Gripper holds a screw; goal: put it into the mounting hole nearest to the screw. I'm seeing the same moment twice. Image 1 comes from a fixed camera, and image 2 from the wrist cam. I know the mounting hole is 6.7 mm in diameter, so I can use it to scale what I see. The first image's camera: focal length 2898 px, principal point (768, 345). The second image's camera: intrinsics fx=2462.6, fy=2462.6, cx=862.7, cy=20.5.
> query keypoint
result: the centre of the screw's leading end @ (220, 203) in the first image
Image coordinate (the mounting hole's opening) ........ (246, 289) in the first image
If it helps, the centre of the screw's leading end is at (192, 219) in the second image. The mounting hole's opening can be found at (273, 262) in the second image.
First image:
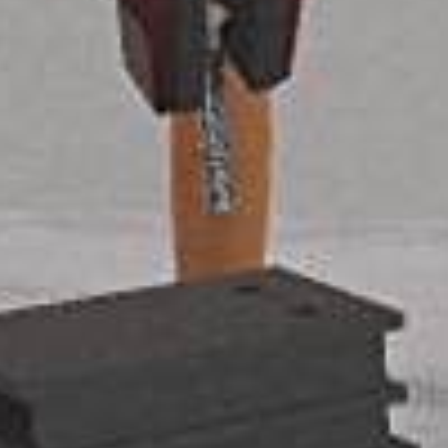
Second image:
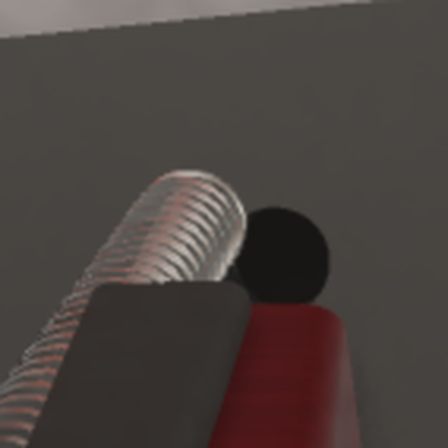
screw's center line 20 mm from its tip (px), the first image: (213, 120)
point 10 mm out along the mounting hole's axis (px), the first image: (243, 241)
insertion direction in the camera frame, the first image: [0.01, 0.96, 0.26]
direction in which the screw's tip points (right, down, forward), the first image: [-0.04, 0.80, 0.60]
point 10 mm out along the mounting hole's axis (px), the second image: (264, 268)
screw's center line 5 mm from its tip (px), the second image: (169, 254)
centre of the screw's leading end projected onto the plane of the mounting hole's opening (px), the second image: (216, 214)
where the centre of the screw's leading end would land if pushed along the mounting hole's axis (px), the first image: (225, 288)
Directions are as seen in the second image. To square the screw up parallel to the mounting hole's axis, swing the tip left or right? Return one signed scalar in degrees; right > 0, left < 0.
-9
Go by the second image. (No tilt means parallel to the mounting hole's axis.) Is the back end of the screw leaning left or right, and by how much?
Left, 9°
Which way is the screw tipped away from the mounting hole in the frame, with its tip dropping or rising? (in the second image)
rising
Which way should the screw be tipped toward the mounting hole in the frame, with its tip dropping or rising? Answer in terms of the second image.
dropping
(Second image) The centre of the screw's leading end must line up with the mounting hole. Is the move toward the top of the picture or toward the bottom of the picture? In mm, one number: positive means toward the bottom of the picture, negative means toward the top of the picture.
+2.9
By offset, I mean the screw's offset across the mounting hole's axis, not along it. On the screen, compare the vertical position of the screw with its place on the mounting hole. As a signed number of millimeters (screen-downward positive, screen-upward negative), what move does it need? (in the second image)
+2.9 mm
